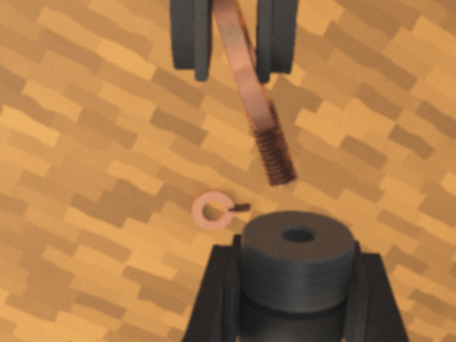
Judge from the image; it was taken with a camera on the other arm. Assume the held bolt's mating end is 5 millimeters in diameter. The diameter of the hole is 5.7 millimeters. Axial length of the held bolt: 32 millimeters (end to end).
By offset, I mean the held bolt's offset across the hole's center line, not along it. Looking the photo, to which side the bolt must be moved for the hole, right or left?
Right

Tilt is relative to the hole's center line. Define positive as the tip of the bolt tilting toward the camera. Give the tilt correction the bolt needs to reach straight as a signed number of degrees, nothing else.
-5.5

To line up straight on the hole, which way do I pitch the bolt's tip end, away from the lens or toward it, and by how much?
Away from the lens, 5.5°

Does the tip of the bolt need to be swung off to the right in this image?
No.

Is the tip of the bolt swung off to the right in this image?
Yes.

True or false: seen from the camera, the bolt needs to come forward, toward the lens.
False
